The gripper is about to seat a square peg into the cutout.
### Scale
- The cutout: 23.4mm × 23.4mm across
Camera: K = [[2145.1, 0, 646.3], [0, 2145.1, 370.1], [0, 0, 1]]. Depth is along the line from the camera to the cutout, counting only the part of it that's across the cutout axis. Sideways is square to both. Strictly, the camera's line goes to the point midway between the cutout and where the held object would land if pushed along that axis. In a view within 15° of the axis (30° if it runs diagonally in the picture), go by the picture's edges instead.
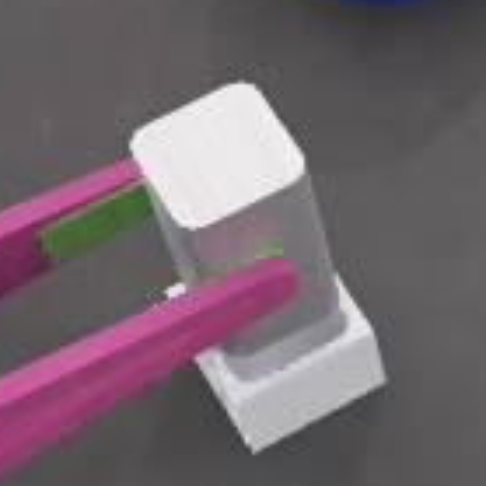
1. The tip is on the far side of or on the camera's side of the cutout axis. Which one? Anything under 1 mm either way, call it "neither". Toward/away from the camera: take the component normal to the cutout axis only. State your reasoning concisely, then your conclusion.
Tip at [261, 288], cutout at [268, 310]
Gap along the axis ≈ 7.9 mm
Pushed straight in, it lands at [268, 310]
Its miss has a component of 0.0 px towards the camera
Scale that way ≈ 4.58 px/mm
Offset = 0.0 / 4.58 = 0.0 mm
=> neither

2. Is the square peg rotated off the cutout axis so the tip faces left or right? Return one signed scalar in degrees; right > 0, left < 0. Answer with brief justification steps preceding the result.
Tip at [261, 288]
30 mm back along its center line: [230, 194]
If it were straight, that would be at [230, 194]
The difference has a component of 0.0 px right
At about 6.01 px/mm, that's 0.0 / 6.01 = 0.0 mm
Its tail end leans asin(0.0 / 30) = 0° that way
=> 0

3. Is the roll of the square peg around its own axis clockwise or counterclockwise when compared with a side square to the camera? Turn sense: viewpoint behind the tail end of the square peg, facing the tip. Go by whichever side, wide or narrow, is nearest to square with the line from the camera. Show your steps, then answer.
Across its tip, its midline runs from [203, 318] to [317, 258]
Square to the camera, that would run from [198, 307] to [322, 269]
So it's rolled about 12° counterclockwise
=> Counterclockwise

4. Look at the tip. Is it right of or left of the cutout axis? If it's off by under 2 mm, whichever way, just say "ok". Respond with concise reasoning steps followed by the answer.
Tip at [261, 288], cutout at [268, 310]
Gap along the axis ≈ 7.9 mm
Pushed straight in, it lands at [268, 310]
Its miss has a component of 0.0 px left
Scale that way ≈ 5.51 px/mm
Offset = 0.0 / 5.51 = 0.0 mm
=> ok

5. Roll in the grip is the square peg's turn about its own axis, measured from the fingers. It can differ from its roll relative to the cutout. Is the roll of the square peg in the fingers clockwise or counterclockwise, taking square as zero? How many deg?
0°

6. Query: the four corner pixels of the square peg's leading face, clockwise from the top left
[174, 272], [288, 214], [348, 304], [232, 365]

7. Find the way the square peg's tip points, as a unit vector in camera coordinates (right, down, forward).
[0.02, 0.49, 0.87]

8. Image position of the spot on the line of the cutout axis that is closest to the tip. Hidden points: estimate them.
[261, 288]

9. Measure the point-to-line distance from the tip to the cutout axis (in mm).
0.0
